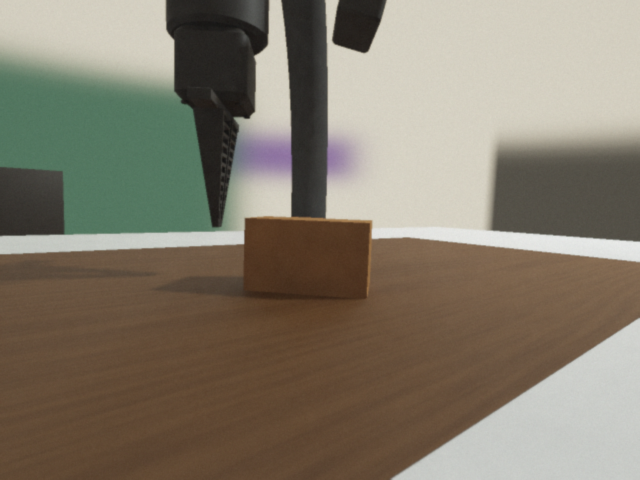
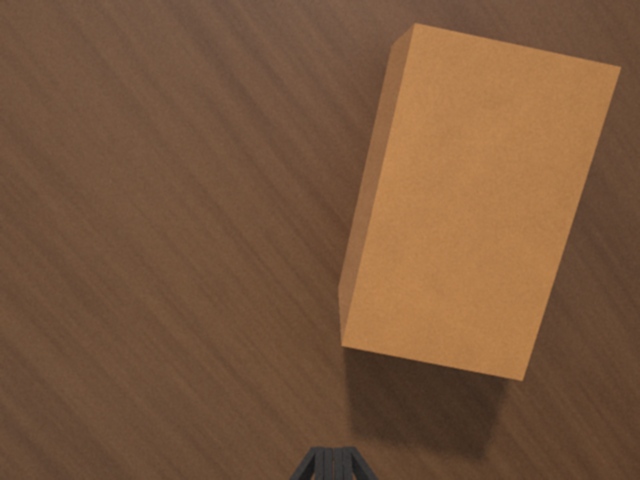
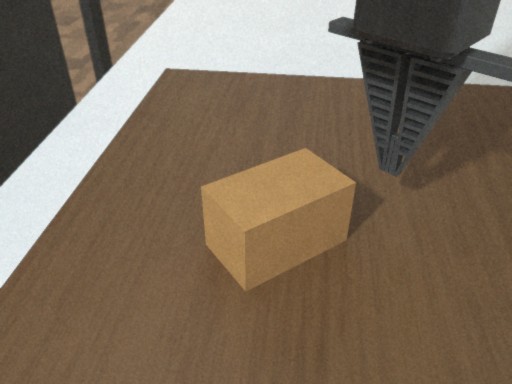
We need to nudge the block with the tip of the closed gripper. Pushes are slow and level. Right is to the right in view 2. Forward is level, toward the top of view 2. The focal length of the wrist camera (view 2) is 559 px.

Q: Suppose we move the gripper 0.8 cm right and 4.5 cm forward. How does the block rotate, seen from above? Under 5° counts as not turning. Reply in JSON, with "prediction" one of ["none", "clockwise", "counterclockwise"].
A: {"prediction": "clockwise"}

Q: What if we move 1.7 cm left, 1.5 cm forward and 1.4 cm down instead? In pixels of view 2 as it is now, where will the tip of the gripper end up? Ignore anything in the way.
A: (272, 372)
